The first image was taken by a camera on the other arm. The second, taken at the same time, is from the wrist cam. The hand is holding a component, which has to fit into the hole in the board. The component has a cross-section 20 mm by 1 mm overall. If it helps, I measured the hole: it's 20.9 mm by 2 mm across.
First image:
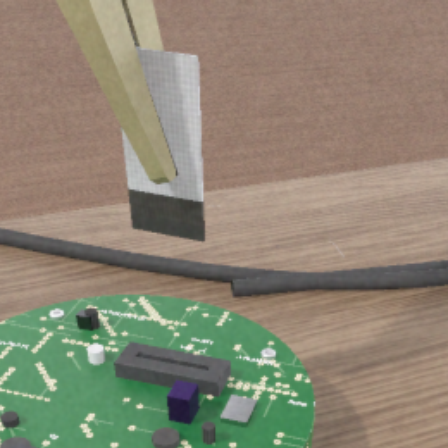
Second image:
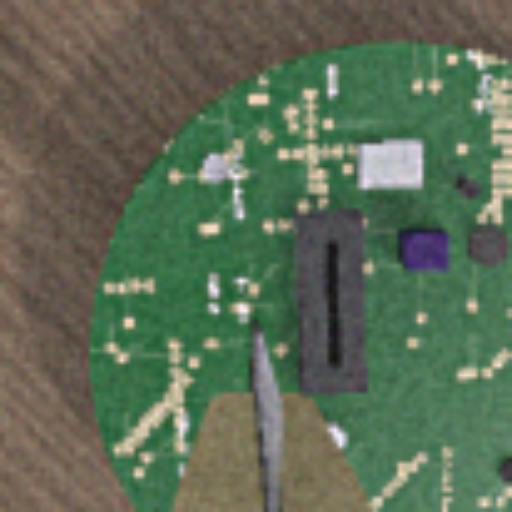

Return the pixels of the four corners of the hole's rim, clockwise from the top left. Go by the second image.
(325, 242), (337, 241), (340, 368), (328, 369)
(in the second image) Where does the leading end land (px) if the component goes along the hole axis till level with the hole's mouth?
(242, 338)
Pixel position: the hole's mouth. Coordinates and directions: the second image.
(333, 306)
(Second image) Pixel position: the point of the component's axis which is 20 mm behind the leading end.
(262, 433)
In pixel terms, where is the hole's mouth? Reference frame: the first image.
(172, 360)
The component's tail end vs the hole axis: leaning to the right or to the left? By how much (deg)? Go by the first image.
0°
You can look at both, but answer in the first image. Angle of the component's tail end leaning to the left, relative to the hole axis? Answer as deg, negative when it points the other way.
0
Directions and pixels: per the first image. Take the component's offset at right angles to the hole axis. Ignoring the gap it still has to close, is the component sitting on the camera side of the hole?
No
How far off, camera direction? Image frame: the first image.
15 mm too far from the camera.
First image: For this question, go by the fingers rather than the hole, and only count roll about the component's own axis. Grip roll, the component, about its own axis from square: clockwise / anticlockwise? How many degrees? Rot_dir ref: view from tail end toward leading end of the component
0°
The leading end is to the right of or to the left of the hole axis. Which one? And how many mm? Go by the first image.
2 mm right
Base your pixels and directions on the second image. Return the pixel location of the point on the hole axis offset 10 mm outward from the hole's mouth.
(341, 320)
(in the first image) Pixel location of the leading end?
(168, 234)
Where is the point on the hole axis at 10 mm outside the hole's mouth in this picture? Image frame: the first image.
(169, 328)
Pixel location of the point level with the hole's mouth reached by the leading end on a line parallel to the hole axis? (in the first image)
(175, 329)
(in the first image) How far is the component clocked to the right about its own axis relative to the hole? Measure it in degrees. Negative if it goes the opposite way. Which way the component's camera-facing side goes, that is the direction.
-3
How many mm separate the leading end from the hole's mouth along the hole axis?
28 mm
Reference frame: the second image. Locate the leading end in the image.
(252, 387)
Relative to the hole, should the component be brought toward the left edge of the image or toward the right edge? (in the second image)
It should be brought toward the right edge.
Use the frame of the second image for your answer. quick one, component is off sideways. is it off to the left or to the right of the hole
to the left
